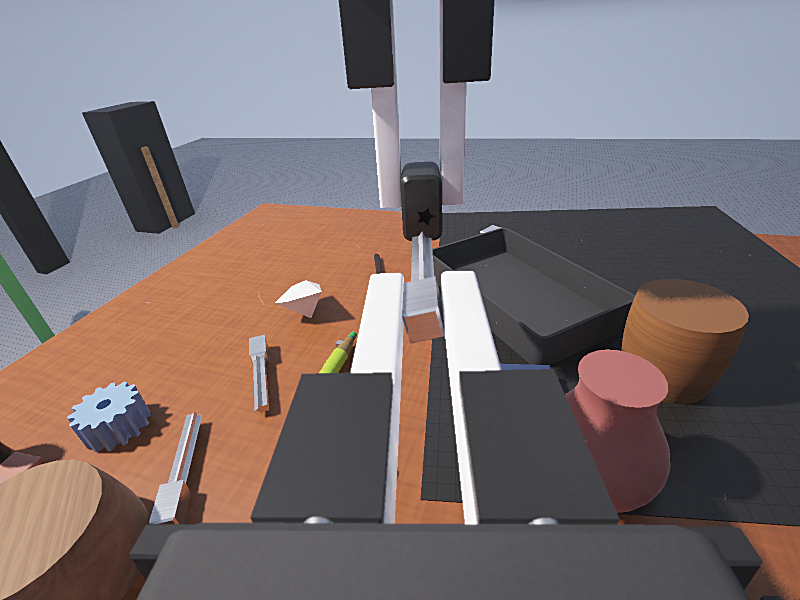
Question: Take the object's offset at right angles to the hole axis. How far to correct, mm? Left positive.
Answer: -2.6 mm

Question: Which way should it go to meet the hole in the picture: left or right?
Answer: Right

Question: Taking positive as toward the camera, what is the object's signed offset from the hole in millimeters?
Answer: -4.3 mm

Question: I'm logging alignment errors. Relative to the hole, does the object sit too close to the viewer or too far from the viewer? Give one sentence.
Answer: It sits too far from the viewer.

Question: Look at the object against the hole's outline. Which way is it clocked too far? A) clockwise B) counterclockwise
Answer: B
